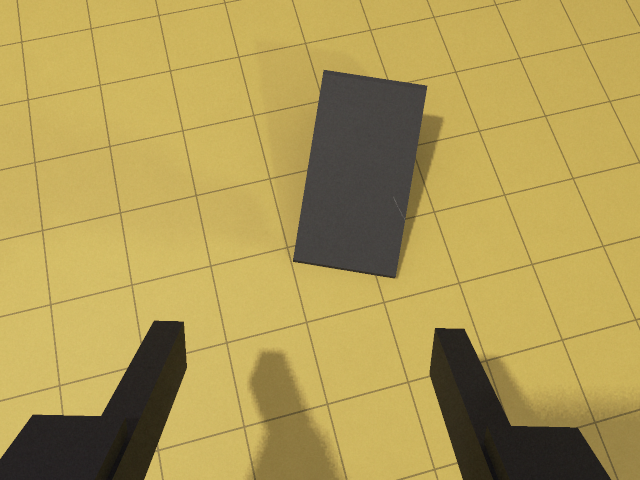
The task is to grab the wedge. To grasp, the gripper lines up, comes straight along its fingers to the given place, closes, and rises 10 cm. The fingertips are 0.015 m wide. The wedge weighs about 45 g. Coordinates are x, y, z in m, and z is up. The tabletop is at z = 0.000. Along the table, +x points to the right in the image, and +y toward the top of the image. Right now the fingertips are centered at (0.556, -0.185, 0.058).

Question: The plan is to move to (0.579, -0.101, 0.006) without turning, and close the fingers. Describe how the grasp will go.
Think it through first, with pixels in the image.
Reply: Open fingertips: (281, 161) and (446, 166)
Their height above the table: 0.006 m
Way in: clear.
The fingers overlap it by 0.018 m from their tips.
Width at the pads: 0.044 m
Once gripped, the pads press on it about 5° from head-on.
Weight: about 45 g
Center of mass: (361, 158)
The pads can hold that.
Answer: It's held firmly, and lifts cleanly.

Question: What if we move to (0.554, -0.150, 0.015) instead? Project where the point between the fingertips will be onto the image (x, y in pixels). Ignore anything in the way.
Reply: (305, 269)

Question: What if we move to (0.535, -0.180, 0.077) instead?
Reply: (226, 318)
